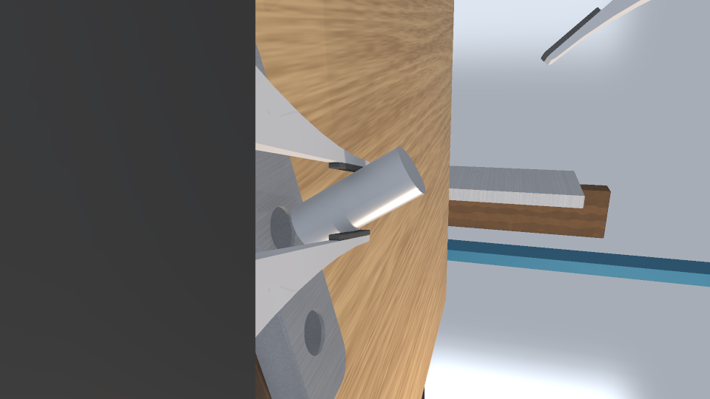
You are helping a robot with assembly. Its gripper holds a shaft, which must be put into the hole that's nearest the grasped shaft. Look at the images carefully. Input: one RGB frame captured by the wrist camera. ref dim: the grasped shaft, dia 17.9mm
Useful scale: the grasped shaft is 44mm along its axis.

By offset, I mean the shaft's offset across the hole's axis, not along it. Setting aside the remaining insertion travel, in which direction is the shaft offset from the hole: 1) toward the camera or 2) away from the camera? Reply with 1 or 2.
1
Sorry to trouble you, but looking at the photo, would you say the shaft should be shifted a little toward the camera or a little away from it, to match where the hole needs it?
away
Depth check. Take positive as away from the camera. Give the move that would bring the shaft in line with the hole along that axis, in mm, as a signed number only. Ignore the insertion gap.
+3.3
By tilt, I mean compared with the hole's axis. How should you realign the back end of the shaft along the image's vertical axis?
Tilt it down
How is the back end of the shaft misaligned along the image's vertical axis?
Tilted up
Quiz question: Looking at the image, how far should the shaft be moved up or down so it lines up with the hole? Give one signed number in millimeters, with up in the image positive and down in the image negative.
+0.6 mm
